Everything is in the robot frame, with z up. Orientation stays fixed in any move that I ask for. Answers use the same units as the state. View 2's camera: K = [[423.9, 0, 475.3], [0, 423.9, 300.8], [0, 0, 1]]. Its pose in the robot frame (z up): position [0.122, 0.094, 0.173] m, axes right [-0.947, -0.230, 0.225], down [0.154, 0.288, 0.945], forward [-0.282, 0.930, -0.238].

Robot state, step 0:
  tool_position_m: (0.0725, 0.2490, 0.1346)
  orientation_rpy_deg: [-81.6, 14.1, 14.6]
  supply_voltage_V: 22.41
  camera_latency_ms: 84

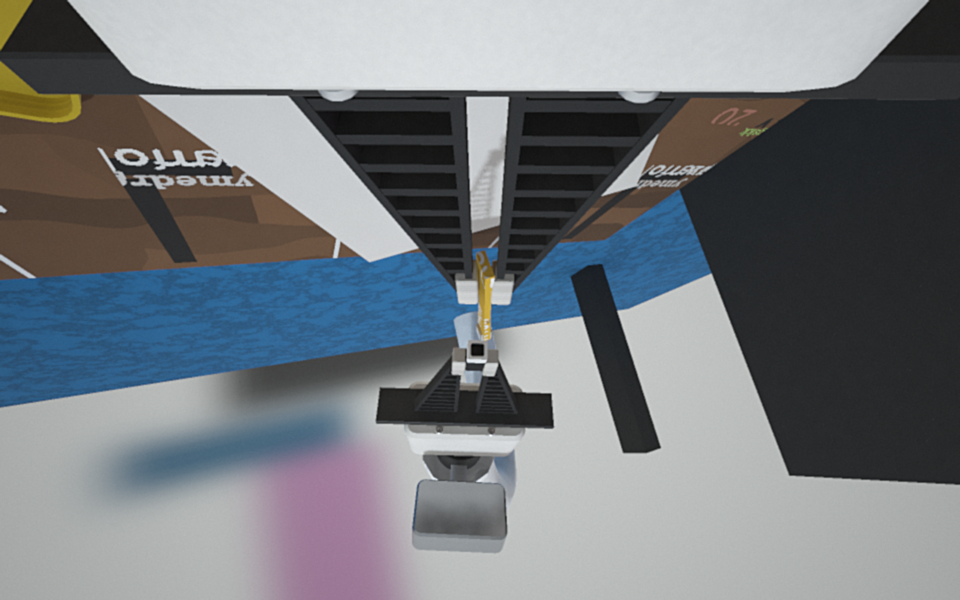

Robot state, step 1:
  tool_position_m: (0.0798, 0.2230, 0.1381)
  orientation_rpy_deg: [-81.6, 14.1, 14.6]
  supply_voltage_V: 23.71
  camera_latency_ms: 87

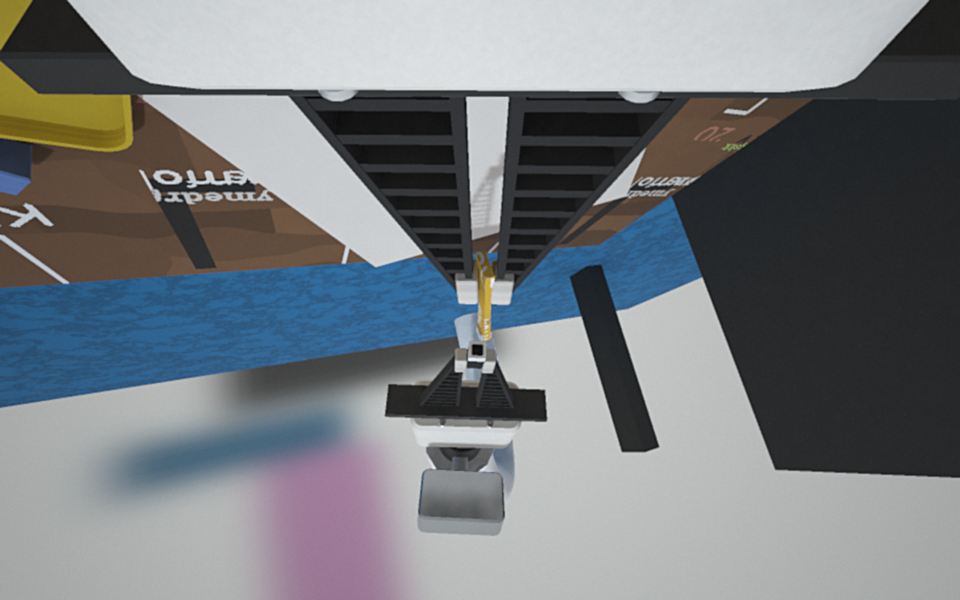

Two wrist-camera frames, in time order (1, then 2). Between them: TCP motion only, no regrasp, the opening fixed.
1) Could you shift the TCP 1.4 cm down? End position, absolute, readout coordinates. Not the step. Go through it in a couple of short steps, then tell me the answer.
Now at (0.0798, 0.2230, 0.1381)
Move by (0.0000, 0.0000, -0.0140)
x: 0.0798 + 0.0000 = 0.0798
y: 0.2230 + 0.0000 = 0.2230
z: 0.1381 - 0.0140 = 0.1241
Answer: (0.0798, 0.2230, 0.1241)
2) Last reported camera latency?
87 ms
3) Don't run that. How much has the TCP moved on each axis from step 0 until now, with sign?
(0.0073, -0.0260, 0.0035)
